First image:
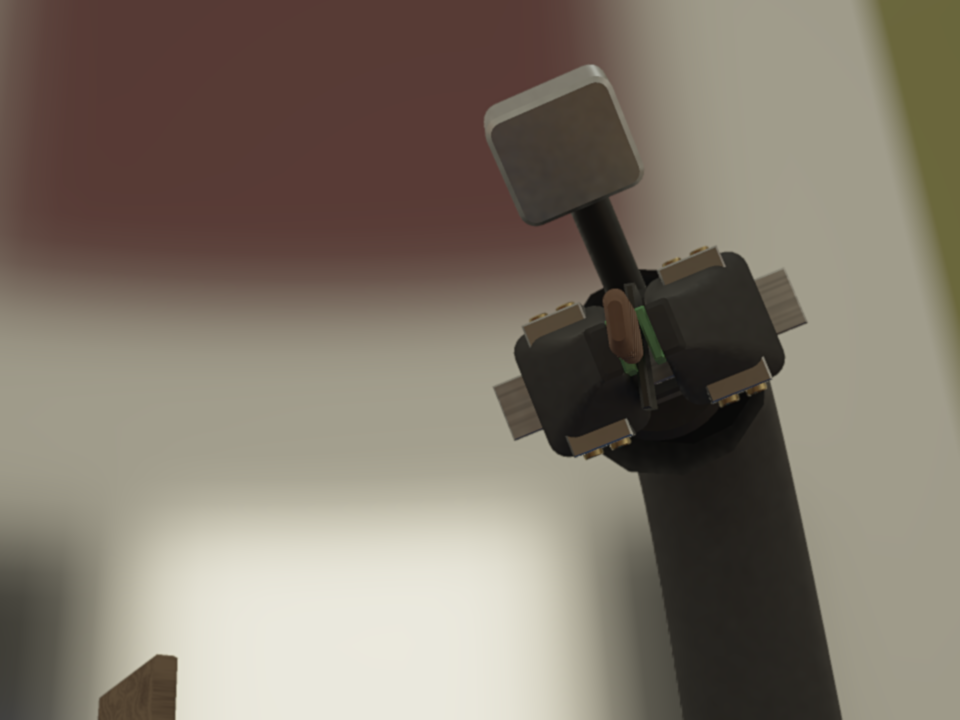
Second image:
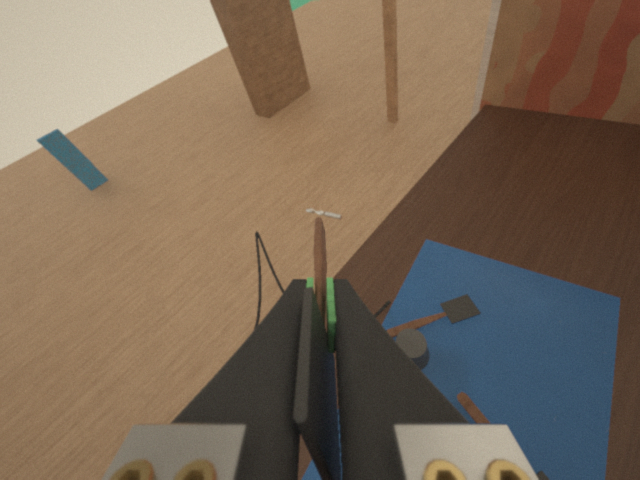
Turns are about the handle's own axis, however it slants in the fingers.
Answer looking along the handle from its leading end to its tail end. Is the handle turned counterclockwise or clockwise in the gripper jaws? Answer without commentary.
Clockwise
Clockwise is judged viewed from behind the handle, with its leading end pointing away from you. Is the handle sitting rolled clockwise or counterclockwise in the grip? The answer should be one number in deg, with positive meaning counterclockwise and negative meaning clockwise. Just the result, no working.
14
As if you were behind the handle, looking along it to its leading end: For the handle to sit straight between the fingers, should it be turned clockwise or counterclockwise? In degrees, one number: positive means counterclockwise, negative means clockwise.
-14
